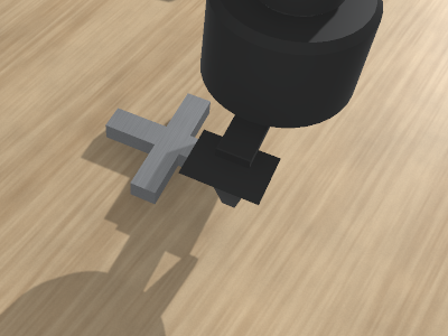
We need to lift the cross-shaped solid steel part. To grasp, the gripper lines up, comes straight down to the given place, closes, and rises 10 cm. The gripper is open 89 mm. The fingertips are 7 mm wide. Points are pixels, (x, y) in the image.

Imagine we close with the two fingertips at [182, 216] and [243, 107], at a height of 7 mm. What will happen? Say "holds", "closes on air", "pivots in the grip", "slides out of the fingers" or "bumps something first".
holds
